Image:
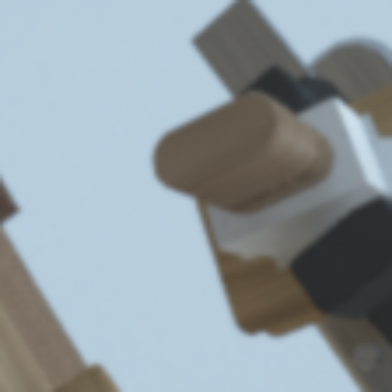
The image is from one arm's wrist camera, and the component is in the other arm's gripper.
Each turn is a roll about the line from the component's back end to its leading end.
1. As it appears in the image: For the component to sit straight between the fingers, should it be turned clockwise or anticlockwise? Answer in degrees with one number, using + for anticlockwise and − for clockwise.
16
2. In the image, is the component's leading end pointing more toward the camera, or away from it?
Toward
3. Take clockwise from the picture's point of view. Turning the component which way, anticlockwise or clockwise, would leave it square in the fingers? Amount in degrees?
16 degrees anticlockwise
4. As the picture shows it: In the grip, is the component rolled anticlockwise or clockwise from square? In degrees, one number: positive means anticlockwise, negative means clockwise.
-16
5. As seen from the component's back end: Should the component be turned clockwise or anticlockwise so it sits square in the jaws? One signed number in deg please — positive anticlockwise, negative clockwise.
-16
